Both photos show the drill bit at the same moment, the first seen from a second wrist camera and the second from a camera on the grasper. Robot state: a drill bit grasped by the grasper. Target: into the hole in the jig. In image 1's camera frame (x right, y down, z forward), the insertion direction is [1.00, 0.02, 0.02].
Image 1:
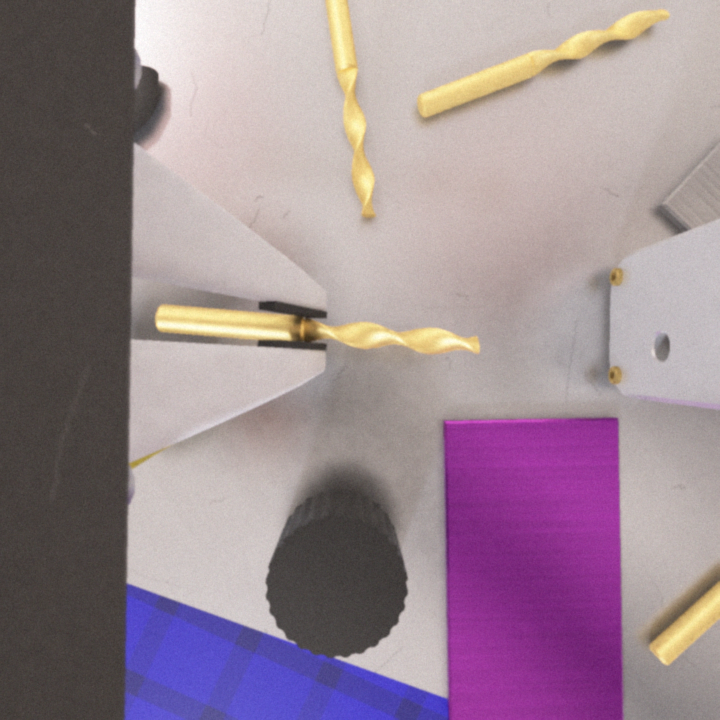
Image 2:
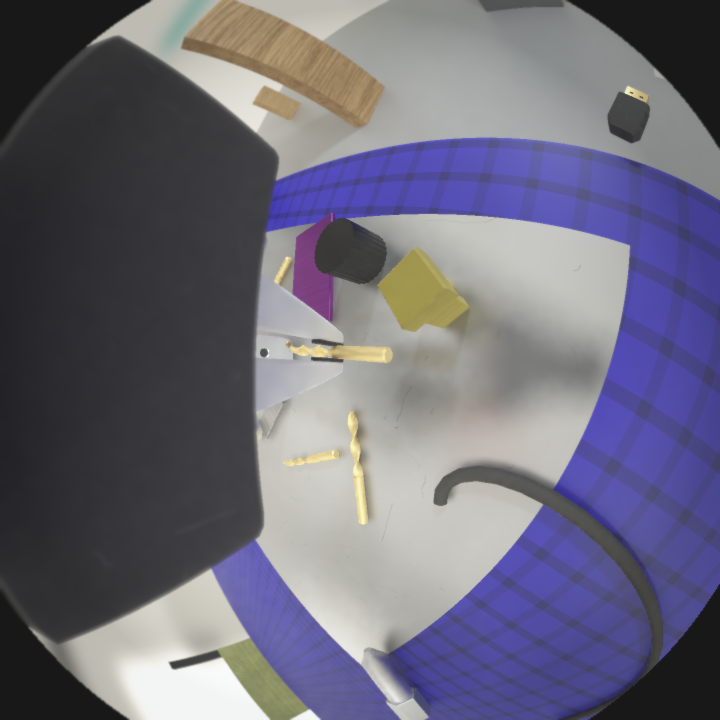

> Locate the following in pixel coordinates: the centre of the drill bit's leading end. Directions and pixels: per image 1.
(477, 345)

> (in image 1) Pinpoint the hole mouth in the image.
(660, 347)

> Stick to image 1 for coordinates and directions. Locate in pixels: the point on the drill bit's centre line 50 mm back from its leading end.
(247, 325)

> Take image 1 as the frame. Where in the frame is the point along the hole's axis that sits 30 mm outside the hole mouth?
(526, 344)

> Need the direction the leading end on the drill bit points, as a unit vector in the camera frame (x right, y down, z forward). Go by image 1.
[1.00, 0.08, 0.04]

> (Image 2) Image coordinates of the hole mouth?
(264, 352)

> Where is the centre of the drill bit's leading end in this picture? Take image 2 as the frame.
(293, 349)

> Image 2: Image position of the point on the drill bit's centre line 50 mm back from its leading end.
(353, 353)

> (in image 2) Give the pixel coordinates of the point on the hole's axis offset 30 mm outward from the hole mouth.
(285, 351)

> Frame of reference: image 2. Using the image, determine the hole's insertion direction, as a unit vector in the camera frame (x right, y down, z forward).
[-0.72, -0.01, 0.70]

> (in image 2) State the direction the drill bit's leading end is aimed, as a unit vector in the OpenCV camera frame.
[-0.70, -0.08, 0.71]

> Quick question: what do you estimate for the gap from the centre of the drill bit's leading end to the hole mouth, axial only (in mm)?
41.0 mm

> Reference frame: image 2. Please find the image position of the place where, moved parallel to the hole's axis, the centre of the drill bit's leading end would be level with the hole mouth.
(263, 352)

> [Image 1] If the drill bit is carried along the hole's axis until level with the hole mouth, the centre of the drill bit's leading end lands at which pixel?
(662, 347)

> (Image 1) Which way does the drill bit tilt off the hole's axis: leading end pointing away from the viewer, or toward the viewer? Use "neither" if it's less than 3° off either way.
neither

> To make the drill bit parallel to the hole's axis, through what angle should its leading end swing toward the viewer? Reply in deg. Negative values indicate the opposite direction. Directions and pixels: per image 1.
1

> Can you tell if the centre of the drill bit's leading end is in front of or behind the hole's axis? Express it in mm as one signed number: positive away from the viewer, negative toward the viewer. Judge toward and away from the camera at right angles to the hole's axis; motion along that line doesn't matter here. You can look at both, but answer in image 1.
-0.8

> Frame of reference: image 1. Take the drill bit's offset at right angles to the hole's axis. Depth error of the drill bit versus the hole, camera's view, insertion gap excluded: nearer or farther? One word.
nearer

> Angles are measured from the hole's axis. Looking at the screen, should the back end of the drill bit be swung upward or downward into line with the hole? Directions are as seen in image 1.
downward

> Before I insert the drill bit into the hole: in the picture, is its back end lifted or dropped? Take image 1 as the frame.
Lifted

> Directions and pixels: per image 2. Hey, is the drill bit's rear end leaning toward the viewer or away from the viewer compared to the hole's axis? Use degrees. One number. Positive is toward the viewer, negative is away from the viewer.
2

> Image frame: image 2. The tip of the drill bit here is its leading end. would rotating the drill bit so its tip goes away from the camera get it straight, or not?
no
